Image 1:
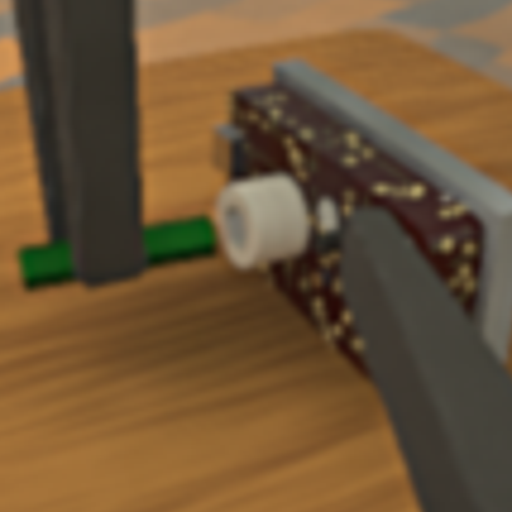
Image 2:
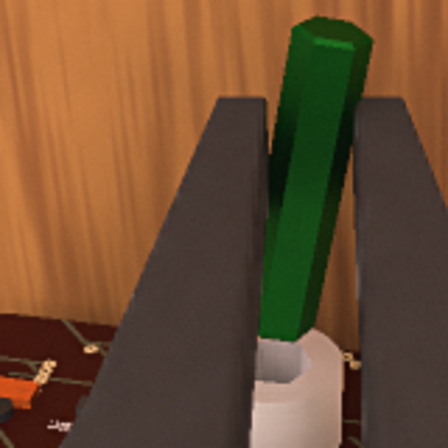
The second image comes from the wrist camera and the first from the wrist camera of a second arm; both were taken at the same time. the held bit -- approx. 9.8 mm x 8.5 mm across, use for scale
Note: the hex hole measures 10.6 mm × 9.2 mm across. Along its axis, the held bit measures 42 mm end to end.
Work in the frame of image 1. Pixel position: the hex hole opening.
[236, 226]
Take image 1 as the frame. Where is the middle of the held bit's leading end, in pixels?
[213, 234]
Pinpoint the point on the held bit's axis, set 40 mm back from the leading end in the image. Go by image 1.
[29, 268]
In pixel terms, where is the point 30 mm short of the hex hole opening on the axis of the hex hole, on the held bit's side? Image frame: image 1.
[106, 255]
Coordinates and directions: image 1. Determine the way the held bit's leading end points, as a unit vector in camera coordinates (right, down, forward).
[0.97, -0.17, 0.14]
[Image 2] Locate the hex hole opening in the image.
[274, 361]
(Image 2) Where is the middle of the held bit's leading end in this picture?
[277, 324]
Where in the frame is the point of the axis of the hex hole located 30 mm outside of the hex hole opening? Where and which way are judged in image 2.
[269, 162]
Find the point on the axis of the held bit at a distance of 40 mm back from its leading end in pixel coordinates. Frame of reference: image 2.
[331, 44]
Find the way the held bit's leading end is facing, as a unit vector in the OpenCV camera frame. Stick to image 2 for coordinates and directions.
[-0.17, 0.90, 0.41]
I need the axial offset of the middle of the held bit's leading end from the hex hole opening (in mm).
5.3 mm
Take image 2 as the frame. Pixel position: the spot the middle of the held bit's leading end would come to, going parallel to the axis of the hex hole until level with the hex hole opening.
[278, 357]
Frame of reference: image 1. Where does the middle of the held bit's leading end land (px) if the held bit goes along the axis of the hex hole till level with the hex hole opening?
[235, 229]
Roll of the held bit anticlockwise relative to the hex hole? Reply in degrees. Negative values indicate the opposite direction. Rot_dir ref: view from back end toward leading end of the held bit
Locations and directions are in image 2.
9
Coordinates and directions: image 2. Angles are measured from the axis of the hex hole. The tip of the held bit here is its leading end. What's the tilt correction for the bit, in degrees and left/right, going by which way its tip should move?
10° right
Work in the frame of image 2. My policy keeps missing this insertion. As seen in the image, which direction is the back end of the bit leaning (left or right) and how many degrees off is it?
Right, 10 degrees
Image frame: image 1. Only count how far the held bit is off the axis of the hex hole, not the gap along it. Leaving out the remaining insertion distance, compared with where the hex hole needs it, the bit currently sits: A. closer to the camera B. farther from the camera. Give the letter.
B
